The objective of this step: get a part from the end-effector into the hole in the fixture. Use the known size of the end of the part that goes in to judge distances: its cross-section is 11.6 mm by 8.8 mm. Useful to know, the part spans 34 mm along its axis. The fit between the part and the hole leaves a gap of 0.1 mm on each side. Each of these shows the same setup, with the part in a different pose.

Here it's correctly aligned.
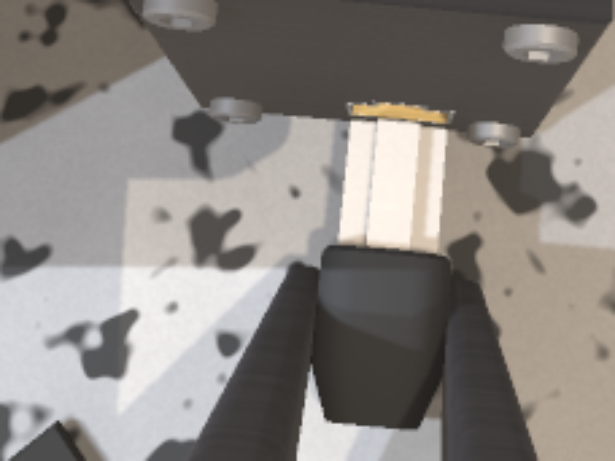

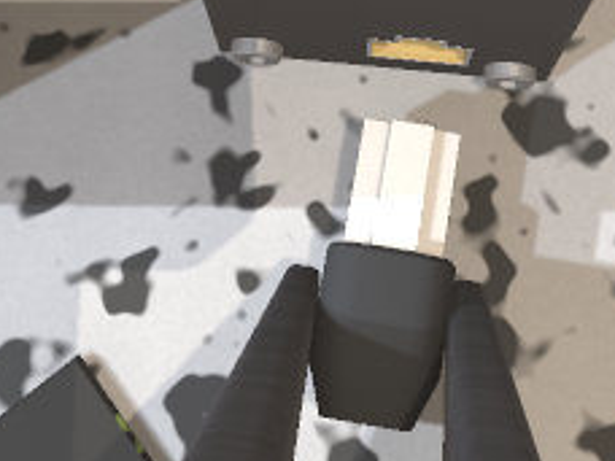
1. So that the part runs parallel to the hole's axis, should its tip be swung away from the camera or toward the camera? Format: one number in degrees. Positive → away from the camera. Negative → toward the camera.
2
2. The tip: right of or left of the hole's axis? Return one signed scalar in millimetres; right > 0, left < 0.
0
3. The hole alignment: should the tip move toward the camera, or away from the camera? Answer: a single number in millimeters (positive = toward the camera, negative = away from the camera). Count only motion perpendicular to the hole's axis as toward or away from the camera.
0
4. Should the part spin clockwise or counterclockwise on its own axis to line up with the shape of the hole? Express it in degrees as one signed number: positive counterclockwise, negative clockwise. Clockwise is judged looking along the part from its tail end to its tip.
0
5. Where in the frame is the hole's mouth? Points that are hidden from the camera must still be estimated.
(418, 52)
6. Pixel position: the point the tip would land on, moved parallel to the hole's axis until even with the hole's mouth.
(418, 52)
